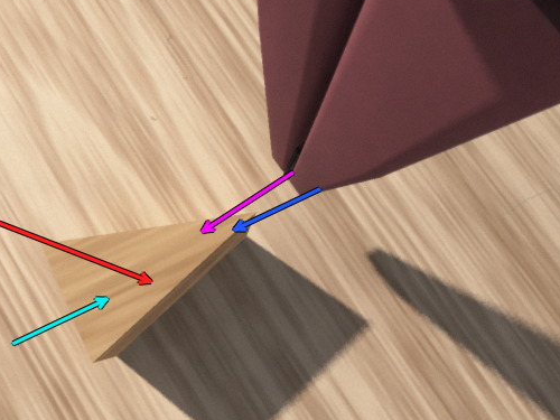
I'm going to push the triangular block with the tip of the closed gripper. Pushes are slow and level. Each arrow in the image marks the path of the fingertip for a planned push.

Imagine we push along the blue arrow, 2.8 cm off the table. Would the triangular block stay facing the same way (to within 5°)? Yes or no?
Yes
